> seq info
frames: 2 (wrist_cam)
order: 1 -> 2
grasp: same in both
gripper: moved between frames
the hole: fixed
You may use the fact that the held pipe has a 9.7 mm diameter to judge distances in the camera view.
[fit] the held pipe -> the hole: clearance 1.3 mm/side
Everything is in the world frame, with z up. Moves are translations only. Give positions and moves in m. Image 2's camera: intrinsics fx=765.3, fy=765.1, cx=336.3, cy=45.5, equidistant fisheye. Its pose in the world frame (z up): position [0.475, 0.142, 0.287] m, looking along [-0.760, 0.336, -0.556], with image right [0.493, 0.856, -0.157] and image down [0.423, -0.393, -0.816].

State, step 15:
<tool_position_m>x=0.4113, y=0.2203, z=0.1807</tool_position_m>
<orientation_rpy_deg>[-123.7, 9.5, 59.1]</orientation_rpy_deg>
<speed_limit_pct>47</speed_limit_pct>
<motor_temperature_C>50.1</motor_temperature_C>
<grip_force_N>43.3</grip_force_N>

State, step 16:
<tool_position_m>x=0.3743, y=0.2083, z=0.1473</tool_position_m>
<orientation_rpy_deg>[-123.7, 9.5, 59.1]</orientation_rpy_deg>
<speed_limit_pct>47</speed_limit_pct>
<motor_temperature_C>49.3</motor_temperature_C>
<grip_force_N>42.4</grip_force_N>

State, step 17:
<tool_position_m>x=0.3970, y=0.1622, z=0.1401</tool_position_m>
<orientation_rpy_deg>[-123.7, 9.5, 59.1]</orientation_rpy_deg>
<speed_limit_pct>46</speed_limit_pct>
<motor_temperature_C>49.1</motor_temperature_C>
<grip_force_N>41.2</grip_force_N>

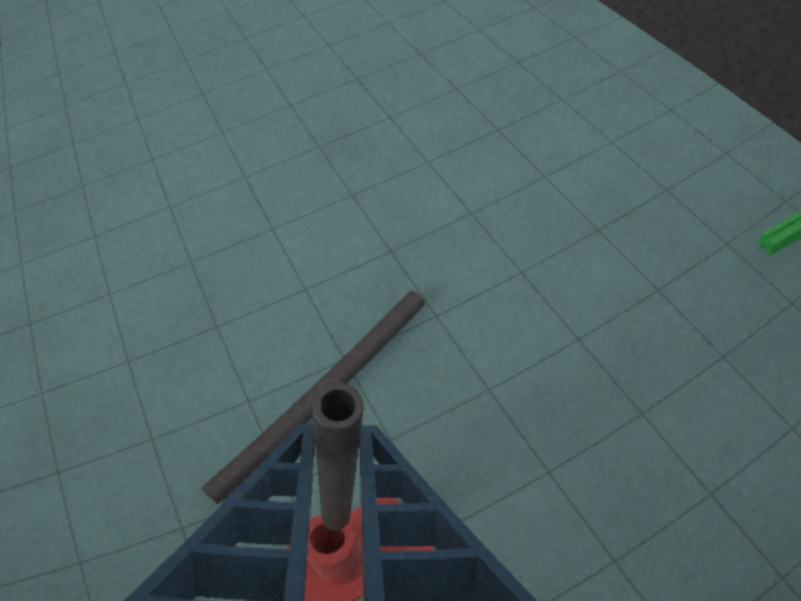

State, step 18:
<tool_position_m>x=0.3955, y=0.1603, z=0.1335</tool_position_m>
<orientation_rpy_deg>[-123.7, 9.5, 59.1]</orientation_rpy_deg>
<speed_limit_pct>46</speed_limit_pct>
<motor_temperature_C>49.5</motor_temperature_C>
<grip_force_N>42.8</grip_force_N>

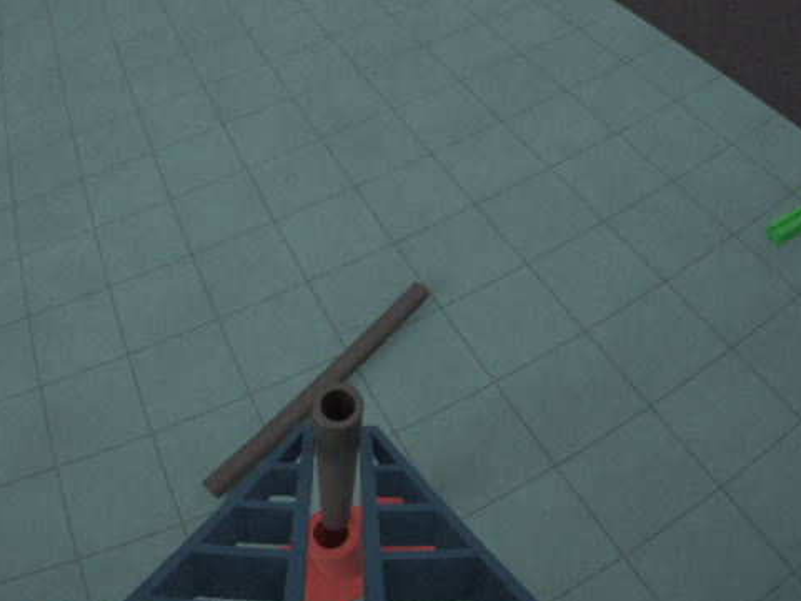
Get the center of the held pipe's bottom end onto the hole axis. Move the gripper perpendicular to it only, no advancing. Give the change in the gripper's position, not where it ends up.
x=0.0038, y=-0.0043, z=0.0000
